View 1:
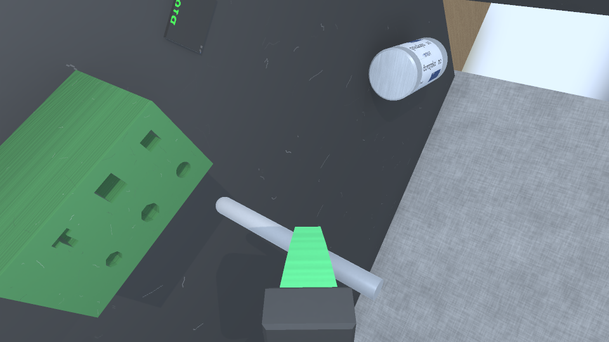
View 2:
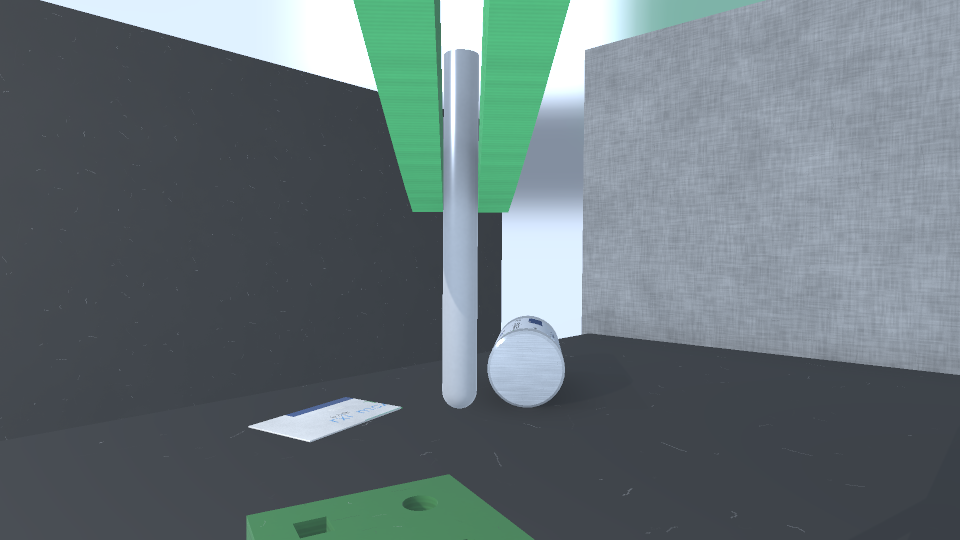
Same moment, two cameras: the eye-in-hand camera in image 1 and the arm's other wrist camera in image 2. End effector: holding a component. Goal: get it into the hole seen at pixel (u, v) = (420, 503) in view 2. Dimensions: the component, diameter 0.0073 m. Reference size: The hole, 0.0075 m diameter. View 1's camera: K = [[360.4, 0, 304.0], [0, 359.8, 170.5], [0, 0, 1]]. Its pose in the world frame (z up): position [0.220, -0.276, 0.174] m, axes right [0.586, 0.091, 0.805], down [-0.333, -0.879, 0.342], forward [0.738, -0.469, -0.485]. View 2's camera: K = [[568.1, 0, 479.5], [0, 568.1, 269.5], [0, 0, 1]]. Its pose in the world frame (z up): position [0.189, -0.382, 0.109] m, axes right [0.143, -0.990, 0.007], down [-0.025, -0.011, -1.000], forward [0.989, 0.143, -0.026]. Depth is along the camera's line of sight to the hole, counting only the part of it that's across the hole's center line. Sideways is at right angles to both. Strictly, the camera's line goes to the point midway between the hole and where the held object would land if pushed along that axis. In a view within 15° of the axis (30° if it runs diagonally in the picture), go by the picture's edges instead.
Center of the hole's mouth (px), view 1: [183, 169]
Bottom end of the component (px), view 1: [218, 202]
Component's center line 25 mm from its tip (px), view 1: [263, 227]
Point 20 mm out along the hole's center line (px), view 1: [215, 186]
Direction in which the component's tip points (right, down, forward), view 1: [-0.81, -0.34, 0.48]
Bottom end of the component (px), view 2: [459, 407]
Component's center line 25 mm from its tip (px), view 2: [460, 288]
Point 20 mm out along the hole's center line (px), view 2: [420, 408]
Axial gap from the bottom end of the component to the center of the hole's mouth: 20.3 mm
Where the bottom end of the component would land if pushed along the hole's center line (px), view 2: [458, 502]
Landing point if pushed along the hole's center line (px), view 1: [187, 184]
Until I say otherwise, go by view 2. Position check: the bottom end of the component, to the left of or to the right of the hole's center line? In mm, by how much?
8.1 mm right
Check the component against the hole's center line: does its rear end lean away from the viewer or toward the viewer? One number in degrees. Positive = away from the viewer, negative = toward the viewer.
0
